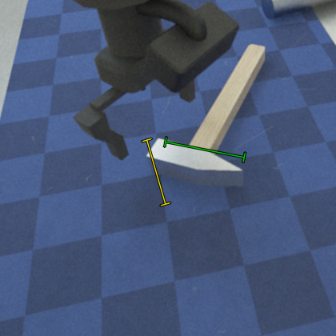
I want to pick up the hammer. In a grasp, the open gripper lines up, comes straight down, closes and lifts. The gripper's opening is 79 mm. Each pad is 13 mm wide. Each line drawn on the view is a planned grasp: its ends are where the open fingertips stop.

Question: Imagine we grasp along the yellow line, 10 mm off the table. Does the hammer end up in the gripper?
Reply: No.
